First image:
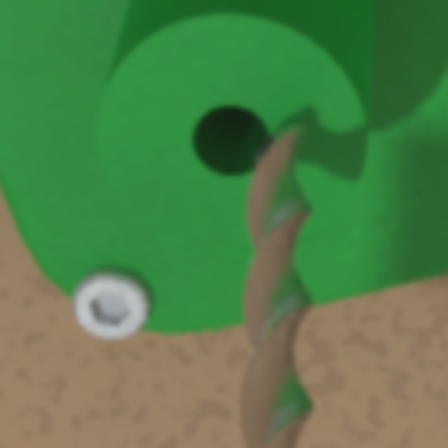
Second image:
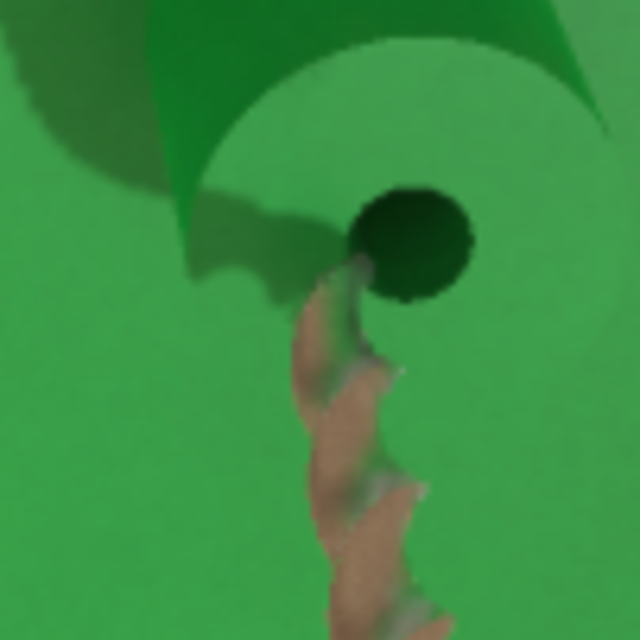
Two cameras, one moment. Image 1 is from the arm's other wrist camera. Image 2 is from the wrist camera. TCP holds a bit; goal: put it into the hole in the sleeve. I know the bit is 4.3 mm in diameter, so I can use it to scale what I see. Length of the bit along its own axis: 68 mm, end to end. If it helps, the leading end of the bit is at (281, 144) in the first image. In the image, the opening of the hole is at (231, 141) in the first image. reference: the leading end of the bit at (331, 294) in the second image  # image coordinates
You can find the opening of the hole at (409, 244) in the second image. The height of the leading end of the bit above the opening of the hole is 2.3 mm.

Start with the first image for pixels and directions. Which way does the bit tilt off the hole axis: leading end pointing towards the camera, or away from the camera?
Towards
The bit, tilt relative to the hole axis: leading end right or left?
Left
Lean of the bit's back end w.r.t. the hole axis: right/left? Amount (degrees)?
3.3° right
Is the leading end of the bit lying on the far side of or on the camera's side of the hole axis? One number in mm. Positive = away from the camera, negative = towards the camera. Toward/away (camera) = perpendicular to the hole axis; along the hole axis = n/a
-1.4
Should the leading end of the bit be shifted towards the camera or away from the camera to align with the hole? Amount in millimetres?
1.4 mm away
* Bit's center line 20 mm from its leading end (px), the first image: (278, 313)
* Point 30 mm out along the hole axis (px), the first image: (193, 371)
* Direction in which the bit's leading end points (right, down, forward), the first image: [0.01, -0.60, 0.80]
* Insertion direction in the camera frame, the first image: [0.06, -0.54, 0.84]
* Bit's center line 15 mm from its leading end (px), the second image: (358, 447)
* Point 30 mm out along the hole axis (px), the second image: (525, 622)
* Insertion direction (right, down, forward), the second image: [-0.06, -0.47, 0.88]
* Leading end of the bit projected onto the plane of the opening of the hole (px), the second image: (324, 268)
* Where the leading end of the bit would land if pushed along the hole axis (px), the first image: (282, 129)
